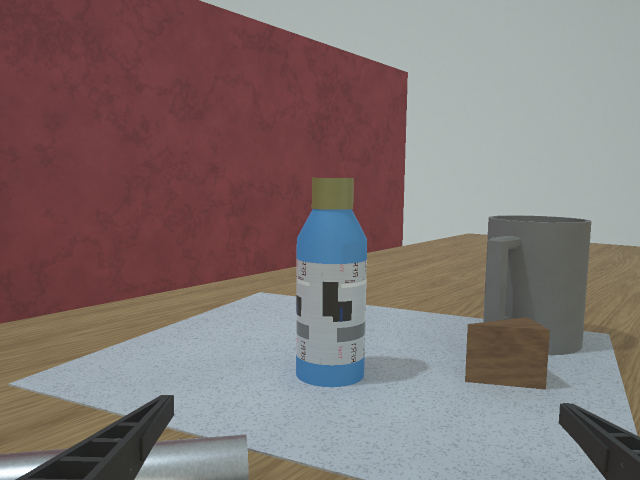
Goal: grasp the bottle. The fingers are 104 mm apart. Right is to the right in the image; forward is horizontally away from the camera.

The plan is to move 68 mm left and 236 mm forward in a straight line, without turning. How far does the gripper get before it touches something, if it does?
About 204 mm
